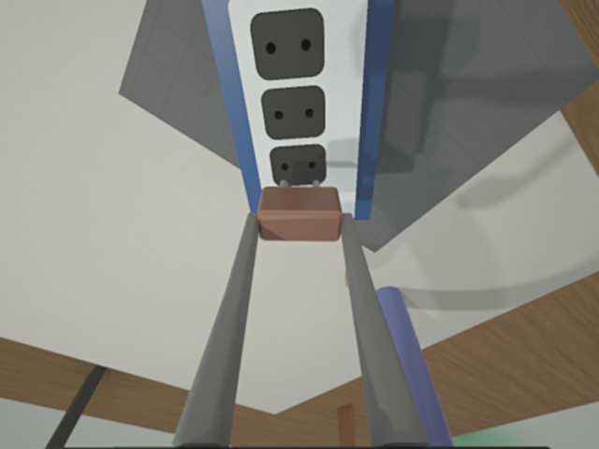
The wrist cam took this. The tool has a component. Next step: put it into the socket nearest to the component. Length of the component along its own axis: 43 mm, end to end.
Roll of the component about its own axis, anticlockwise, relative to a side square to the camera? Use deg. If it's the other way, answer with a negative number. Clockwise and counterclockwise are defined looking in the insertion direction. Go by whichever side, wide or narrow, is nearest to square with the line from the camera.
0

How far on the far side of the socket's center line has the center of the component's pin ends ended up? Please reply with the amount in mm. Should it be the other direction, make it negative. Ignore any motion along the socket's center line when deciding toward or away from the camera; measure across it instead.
-4.9

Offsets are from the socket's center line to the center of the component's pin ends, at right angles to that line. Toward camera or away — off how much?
4.9 mm toward the camera.

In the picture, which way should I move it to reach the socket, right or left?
left

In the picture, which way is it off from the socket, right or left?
right

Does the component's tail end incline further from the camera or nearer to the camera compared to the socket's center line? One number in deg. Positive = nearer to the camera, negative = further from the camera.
0

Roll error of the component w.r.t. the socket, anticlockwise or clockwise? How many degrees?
clockwise, 5 deg
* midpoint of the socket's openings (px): (298, 166)
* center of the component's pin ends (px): (300, 182)
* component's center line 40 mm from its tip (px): (299, 224)
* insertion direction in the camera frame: [0.00, -0.62, 0.78]
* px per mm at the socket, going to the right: 1.4
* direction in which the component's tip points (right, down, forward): [0.00, -0.62, 0.78]
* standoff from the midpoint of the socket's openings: 31.7 mm
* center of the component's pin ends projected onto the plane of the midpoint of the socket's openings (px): (300, 159)
